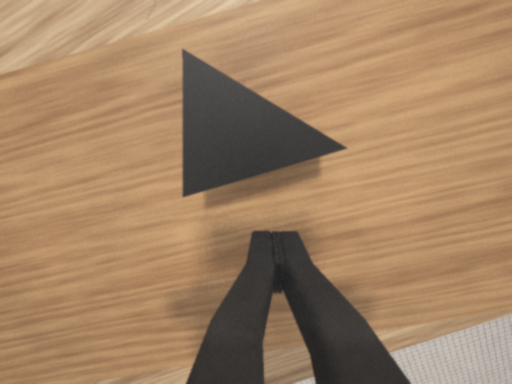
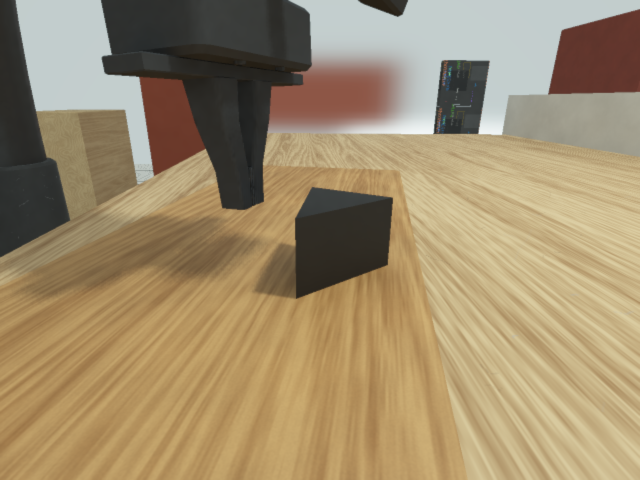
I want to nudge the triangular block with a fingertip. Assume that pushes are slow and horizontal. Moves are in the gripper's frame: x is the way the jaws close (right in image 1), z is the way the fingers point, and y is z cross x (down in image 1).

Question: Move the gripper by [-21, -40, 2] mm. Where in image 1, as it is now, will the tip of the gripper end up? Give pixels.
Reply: [222, 153]

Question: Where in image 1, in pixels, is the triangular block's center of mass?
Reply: [241, 130]

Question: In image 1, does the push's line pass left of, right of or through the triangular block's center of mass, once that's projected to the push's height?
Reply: Left of it

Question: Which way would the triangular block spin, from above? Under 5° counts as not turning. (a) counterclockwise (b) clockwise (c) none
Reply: b

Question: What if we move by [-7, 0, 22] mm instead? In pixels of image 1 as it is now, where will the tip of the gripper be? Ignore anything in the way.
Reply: [256, 219]

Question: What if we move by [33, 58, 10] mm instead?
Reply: [326, 320]

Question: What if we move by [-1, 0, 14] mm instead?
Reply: [269, 227]

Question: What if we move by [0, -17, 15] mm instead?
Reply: [273, 195]

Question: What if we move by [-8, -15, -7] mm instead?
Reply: [257, 223]
